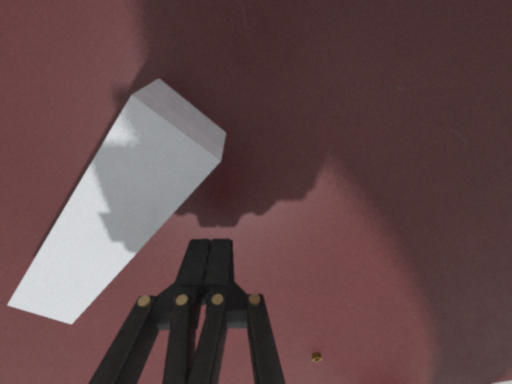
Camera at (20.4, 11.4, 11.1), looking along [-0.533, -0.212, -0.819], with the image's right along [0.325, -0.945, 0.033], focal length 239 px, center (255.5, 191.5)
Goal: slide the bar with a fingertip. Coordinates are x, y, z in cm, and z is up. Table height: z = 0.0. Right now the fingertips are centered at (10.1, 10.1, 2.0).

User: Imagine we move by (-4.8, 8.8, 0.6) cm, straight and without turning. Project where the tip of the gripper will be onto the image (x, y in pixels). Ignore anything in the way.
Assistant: (38, 282)

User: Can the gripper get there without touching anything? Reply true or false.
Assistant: false

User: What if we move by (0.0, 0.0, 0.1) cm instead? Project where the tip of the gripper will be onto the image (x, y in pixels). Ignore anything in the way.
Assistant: (212, 251)

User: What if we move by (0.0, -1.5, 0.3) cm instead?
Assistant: (237, 259)

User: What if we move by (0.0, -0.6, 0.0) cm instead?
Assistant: (222, 251)

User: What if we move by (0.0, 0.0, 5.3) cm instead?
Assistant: (195, 358)
